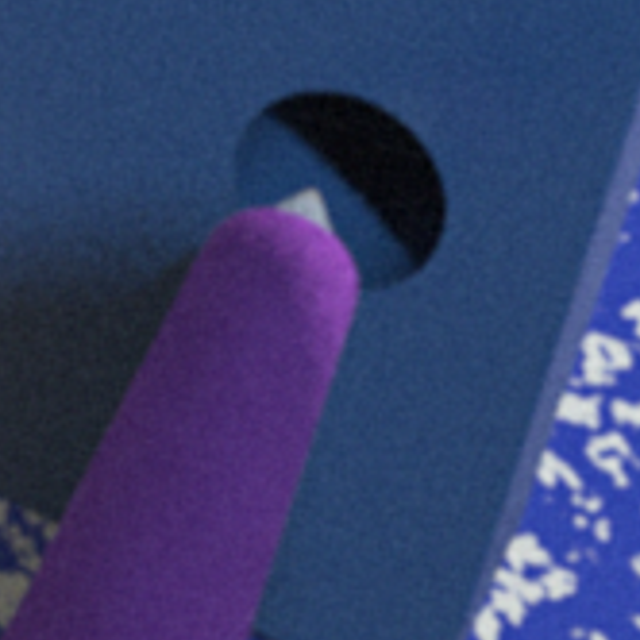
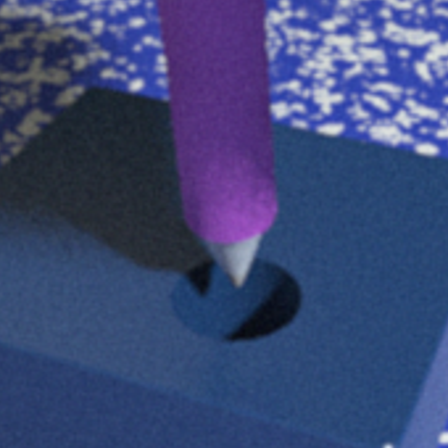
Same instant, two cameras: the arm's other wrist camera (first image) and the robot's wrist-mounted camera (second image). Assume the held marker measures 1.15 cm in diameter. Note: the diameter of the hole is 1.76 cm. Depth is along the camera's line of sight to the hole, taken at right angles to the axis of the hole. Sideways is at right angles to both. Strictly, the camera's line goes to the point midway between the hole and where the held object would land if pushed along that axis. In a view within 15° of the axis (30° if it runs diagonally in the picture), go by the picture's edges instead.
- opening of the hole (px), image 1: (336, 192)
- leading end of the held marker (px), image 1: (311, 196)
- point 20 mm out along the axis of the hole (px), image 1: (239, 303)
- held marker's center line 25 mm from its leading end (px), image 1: (243, 359)
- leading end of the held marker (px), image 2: (237, 282)
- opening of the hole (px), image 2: (236, 297)
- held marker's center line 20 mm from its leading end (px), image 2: (227, 174)
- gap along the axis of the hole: 1 mm
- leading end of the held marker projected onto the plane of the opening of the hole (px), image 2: (237, 289)
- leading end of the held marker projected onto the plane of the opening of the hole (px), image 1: (316, 190)
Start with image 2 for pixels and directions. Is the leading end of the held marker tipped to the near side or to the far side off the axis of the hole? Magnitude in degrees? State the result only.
far side, 9 degrees
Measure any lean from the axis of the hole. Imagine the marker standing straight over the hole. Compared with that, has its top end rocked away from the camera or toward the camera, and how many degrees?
Toward the camera, 9 degrees.
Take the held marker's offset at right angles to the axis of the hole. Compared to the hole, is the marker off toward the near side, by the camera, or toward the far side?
Toward the far side, 2 mm.
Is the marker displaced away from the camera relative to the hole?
Yes
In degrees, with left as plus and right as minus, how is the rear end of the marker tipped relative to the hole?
+3°
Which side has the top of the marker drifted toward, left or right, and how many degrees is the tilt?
Left, 3°
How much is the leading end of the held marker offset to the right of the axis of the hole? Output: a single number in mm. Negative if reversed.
0
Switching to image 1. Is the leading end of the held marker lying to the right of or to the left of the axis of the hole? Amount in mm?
left, 1 mm
